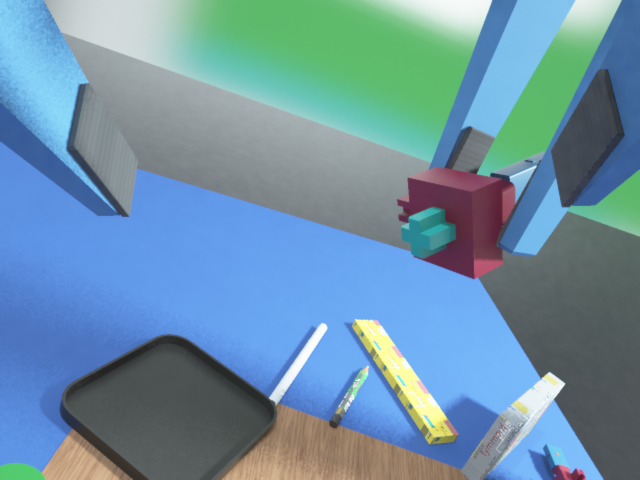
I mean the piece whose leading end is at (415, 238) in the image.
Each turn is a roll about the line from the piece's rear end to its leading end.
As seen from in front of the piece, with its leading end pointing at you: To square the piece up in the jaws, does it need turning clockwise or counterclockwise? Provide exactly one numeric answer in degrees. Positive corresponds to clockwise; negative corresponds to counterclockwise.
16
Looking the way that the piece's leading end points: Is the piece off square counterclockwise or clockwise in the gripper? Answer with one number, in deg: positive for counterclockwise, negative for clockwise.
-16
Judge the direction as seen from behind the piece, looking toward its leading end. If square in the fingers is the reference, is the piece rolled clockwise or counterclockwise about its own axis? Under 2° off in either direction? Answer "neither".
clockwise
